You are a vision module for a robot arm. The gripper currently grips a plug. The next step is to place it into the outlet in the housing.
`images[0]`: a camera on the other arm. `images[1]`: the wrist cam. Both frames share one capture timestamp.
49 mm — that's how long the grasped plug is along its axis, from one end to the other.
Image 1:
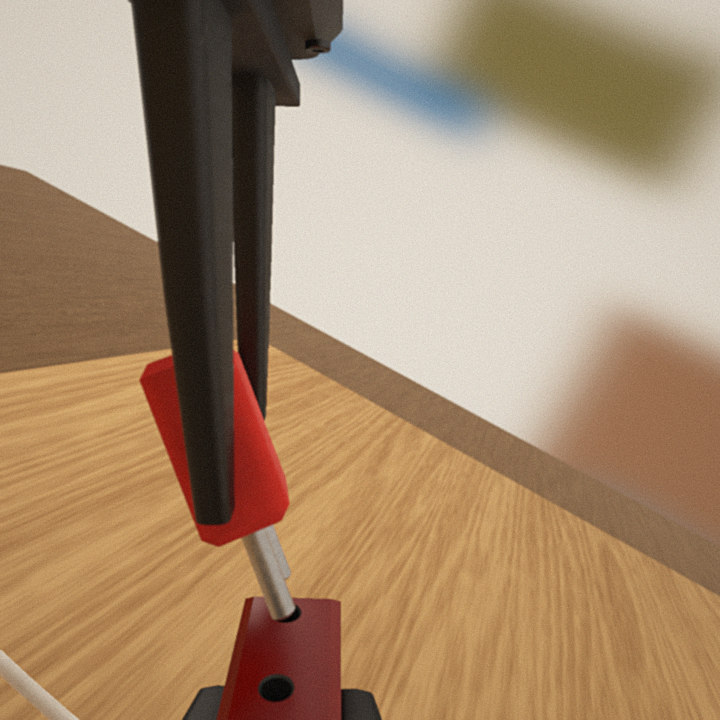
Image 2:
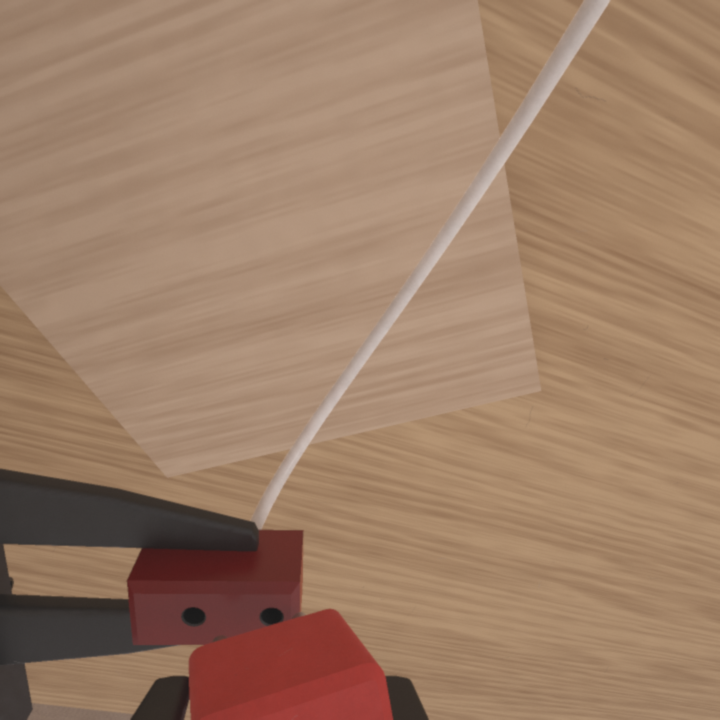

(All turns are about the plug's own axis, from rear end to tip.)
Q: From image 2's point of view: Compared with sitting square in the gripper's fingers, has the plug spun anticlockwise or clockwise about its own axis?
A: Anticlockwise
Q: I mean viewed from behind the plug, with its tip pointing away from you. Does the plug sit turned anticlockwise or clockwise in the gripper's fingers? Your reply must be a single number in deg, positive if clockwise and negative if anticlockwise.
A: -12
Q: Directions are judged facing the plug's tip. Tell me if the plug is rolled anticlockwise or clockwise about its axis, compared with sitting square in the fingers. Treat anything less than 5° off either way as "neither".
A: Clockwise
